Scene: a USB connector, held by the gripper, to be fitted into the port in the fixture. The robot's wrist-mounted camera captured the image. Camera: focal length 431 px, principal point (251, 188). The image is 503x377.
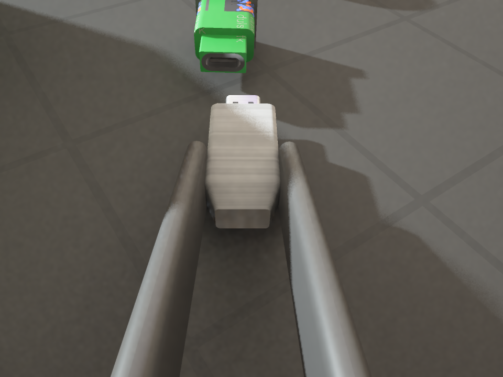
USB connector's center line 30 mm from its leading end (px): (242, 190)
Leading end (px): (243, 98)
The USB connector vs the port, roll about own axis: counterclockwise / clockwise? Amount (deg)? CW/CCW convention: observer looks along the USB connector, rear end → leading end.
Counterclockwise, 1°
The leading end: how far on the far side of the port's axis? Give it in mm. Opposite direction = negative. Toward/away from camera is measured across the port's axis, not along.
2.9
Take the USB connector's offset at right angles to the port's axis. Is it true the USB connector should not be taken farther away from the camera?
Yes
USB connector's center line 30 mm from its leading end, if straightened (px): (241, 192)
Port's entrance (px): (223, 62)
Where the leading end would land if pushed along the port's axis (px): (243, 73)
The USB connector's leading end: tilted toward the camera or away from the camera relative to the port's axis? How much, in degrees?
Away, 1°
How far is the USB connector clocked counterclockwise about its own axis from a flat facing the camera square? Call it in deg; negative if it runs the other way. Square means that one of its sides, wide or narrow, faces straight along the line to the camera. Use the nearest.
0
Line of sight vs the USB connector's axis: 36°
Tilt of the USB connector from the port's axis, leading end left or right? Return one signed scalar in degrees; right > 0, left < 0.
0
